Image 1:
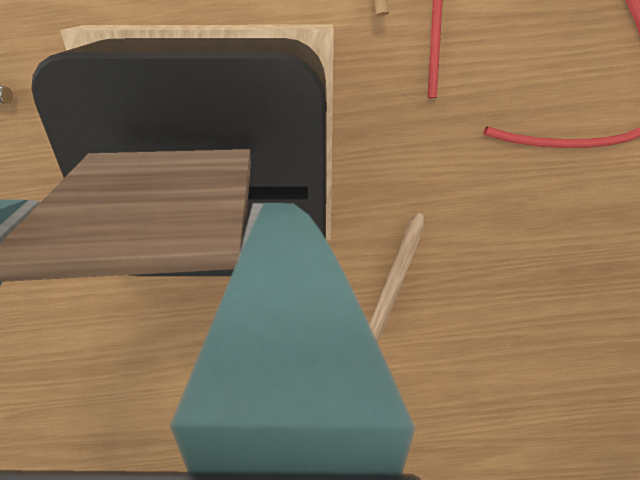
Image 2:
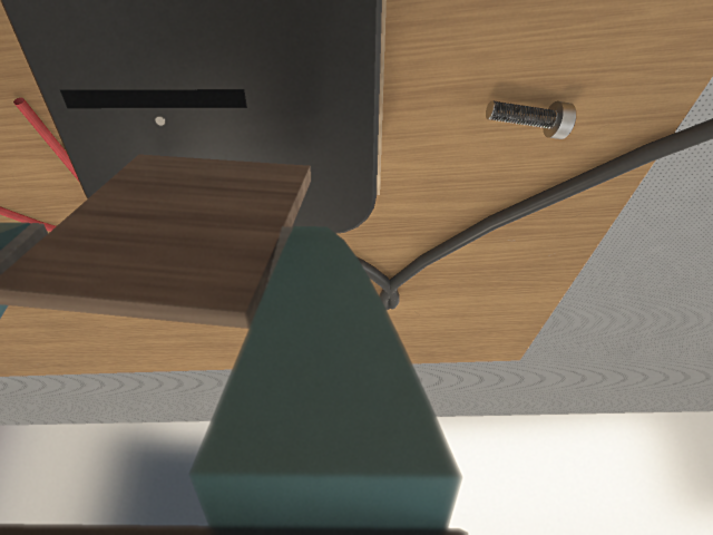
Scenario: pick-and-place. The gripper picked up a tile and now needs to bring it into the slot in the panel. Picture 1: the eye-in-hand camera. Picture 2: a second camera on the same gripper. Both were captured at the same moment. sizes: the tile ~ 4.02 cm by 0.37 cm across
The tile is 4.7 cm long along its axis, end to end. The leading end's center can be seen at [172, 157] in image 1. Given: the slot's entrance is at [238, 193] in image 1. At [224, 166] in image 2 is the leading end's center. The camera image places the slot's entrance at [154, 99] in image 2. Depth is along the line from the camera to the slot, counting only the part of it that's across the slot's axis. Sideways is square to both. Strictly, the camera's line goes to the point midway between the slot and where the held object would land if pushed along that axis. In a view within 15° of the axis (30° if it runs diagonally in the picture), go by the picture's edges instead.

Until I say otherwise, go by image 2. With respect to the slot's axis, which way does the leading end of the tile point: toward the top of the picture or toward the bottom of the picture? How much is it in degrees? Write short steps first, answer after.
Leading end at [224, 166]
30 mm back along its center line: [167, 242]
If it were straight, that would be at [185, 243]
The difference has a component of 0.0 px toward the top of the picture
At about 4.76 px/mm, that's 0.0 / 4.76 = 0.0 mm
Its rear end leans asin(0.0 / 30) = 0° that way
=> 0°

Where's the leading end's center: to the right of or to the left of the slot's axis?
right

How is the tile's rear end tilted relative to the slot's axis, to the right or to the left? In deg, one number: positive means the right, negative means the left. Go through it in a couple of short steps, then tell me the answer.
Leading end at [224, 166]
30 mm back along its center line: [167, 242]
If it were straight, that would be at [185, 243]
The difference has a component of 19.0 px to the left
At about 5.59 px/mm, that's 19.0 / 5.59 = 3.4 mm
Its rear end leans asin(3.4 / 30) = 7° that way, so its leading end points to the right
=> -7

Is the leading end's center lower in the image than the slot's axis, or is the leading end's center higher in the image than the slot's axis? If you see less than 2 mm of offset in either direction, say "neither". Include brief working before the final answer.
Leading end at [224, 166], slot at [154, 99]
Gap along the axis ≈ 6.2 mm
Pushed straight in, it lands at [230, 155]
Its miss has a component of 57.6 px toward the bottom of the picture
Scale that way ≈ 4.31 px/mm
Offset = 57.6 / 4.31 = 13.4 mm
=> lower
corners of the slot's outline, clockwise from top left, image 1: [167, 186], [307, 186], [308, 199], [170, 199]
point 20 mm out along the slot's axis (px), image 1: [224, 229]
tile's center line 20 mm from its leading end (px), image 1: [154, 192]
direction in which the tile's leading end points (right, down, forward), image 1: [-0.11, -0.55, 0.83]
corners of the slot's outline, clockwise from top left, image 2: [59, 89], [244, 89], [247, 108], [67, 108]
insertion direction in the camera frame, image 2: [0.00, -0.63, 0.78]
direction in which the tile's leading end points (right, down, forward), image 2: [0.12, -0.62, 0.77]
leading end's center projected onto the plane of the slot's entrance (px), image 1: [179, 149]

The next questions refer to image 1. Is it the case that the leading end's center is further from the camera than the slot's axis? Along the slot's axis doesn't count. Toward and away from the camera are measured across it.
no

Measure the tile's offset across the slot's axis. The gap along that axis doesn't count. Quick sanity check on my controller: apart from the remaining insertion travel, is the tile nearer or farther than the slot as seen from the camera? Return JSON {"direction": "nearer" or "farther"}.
{"direction": "nearer"}

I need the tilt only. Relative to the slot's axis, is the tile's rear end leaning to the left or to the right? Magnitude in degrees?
right, 5°

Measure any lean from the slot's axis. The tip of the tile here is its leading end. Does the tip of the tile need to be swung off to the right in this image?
Yes.
